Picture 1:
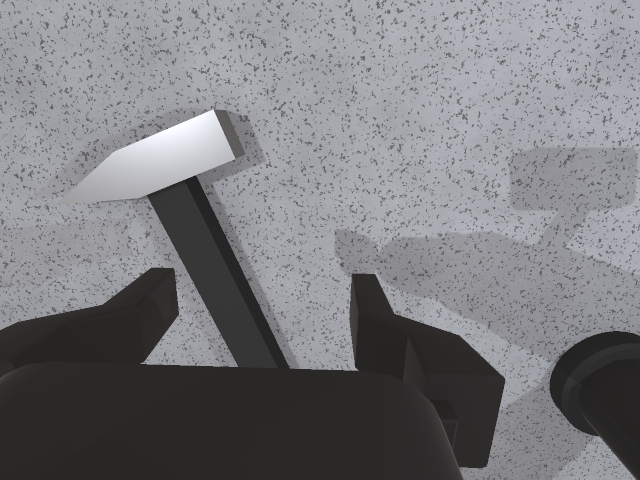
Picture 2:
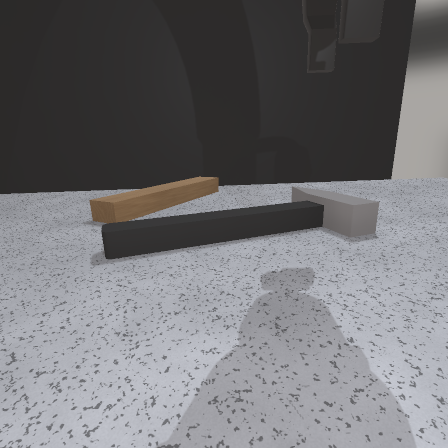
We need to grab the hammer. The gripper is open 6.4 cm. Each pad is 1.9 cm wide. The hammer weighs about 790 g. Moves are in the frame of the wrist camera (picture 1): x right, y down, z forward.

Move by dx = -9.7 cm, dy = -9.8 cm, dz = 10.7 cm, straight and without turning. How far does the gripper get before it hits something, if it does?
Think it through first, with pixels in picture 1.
Path of the gripper's tip: (263, 294) to (138, 119)
Height above the table: 14.2 cm to 1.0 cm
After 14.8 cm, a finger hits the hammer at (202, 120).
Answer: About 14.8 cm

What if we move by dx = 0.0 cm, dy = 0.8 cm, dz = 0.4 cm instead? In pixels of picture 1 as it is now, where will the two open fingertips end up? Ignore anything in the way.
(182, 311) and (350, 317)

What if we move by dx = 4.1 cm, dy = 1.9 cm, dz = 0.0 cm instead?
(287, 344) and (460, 349)

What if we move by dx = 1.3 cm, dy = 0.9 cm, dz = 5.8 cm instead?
(243, 294) and (366, 297)

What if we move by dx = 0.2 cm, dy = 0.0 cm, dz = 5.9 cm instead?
(222, 276) and (344, 280)

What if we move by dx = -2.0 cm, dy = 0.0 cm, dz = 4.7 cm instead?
(171, 279) and (301, 283)

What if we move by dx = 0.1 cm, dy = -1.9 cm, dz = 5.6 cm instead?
(219, 241) and (342, 244)

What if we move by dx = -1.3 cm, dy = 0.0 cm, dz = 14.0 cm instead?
(230, 266) and (317, 268)
